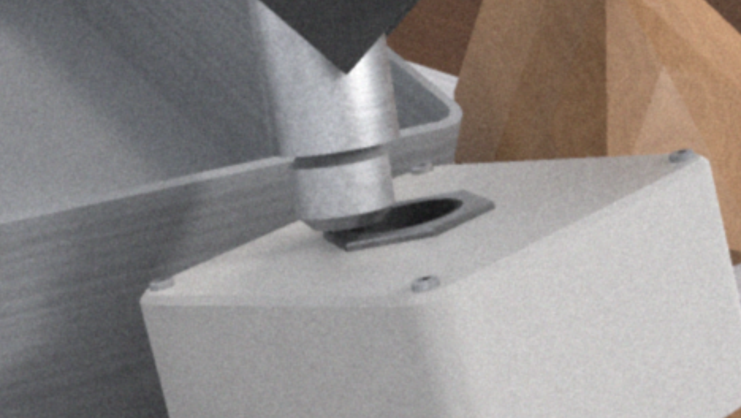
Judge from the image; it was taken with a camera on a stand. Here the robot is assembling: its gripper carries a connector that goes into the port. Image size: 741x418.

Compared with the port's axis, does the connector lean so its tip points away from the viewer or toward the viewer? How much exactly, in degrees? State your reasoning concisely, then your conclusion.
If it were straight, the connector would be seen about 78° from end-on
It's seen about 82° from end-on
Its rear end leans 82 - 78 = 4° away from the viewer, so its tip points toward the viewer
Final answer: toward, 4°

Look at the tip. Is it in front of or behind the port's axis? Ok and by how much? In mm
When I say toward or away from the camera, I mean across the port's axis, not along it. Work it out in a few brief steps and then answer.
Tip at [347, 223], port at [406, 215]
Gap along the axis ≈ 0.8 mm
Pushed straight in, it lands at [349, 228]
Its miss has a component of 1.6 px away from the viewer
Scale that way ≈ 1.17 px/mm
Offset = 1.6 / 1.17 = 1.4 mm
Final answer: behind, 1.4 mm

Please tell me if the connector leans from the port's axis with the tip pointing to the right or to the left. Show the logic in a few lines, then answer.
Tip at [347, 223]
20 mm back along its center line: [330, 111]
If it were straight, that would be at [321, 113]
The difference has a component of 9.8 px to the right
At about 5.77 px/mm, that's 9.8 / 5.77 = 1.7 mm
Its rear end leans asin(1.7 / 20) = 5° that way, so its tip points to the left
Final answer: left
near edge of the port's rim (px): [410, 226]
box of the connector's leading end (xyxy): [313, 216, 382, 231]
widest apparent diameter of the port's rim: 104 px
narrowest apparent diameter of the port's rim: 21 px
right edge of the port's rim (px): [457, 203]
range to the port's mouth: 39.0 cm
